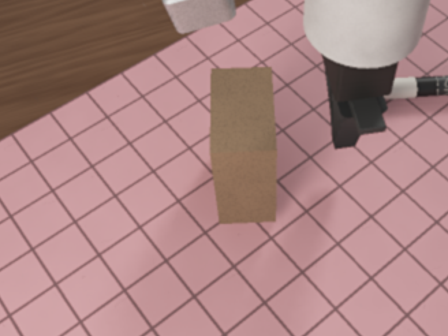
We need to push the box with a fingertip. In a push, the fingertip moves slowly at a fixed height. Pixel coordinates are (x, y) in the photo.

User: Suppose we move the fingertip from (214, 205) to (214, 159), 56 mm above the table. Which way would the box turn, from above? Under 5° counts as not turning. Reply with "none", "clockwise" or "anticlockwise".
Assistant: clockwise
